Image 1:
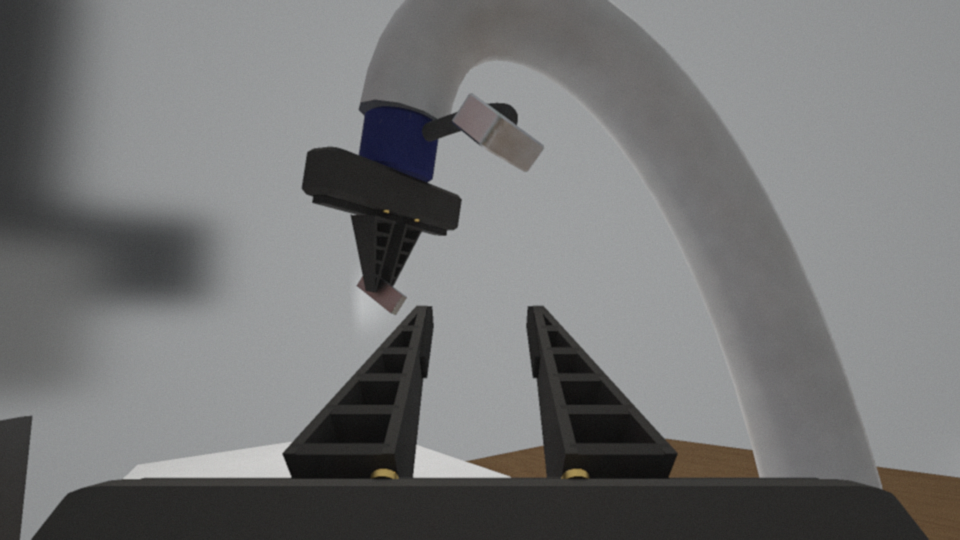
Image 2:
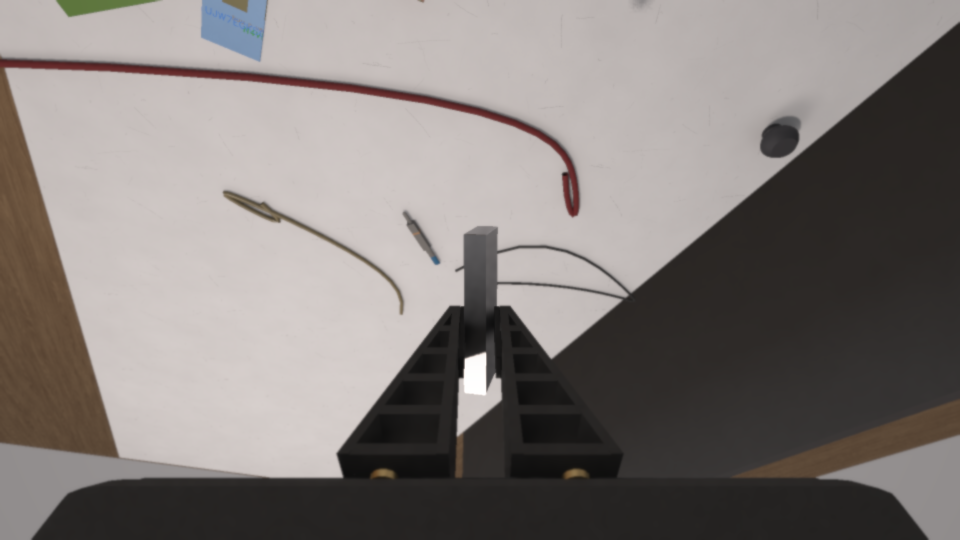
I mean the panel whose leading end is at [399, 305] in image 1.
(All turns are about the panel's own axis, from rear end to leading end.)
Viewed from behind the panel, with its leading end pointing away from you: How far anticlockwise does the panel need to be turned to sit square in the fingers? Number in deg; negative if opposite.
-13
